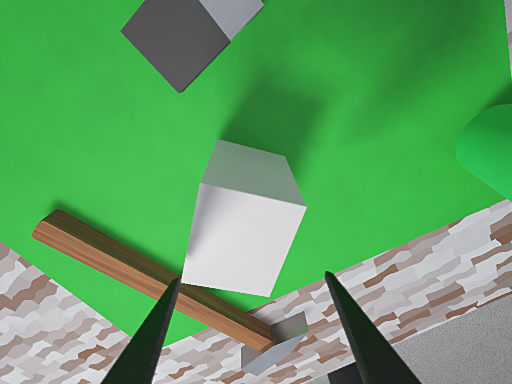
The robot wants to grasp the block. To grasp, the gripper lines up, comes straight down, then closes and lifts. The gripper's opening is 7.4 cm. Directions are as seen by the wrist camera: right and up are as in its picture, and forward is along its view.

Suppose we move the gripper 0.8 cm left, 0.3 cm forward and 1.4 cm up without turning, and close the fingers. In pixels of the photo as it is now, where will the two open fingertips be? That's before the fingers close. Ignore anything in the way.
[167, 251] and [308, 246]

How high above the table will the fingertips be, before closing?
8.0 cm

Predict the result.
The fingers miss it, and close on air.

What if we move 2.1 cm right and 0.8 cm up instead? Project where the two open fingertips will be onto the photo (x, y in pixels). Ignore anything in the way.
[221, 265] and [365, 259]
